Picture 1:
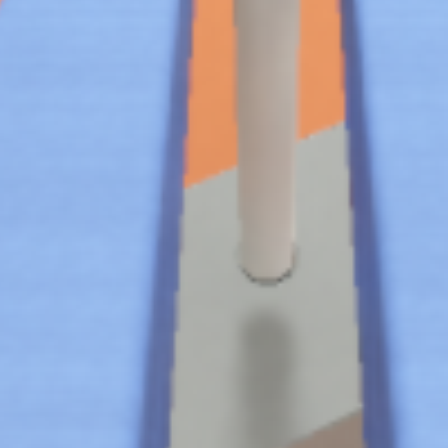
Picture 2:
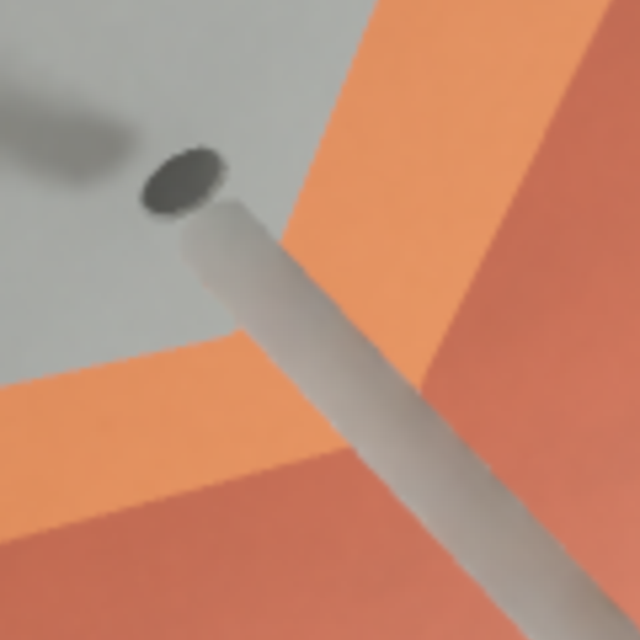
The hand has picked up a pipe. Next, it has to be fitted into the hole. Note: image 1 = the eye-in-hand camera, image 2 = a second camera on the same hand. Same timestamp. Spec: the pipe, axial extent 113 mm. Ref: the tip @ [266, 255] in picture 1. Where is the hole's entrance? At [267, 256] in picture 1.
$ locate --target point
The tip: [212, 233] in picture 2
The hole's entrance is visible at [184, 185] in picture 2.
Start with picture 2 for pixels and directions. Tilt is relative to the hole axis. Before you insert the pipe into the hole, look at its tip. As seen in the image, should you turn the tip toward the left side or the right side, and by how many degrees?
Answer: The right side, 5 degrees
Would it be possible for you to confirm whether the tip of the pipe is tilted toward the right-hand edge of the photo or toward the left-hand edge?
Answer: It is tilted toward the left-hand edge.
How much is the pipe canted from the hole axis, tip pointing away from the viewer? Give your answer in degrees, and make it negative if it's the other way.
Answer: 2
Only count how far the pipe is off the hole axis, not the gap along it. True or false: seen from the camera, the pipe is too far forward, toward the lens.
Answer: True
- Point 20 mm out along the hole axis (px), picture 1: [283, 179]
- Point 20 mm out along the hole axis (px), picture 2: [326, 371]
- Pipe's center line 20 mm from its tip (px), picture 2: [373, 406]
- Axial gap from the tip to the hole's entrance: 6.7 mm
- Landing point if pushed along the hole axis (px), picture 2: [164, 170]
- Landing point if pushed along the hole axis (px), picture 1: [261, 279]
